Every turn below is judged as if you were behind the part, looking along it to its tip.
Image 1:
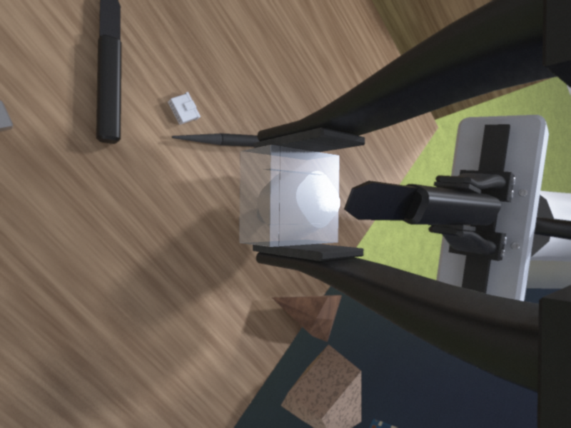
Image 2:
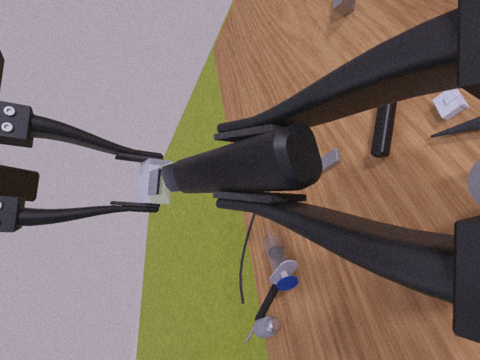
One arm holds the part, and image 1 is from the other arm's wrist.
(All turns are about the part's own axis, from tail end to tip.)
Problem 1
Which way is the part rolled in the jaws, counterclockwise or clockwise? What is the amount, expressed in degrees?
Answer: counterclockwise, 20°
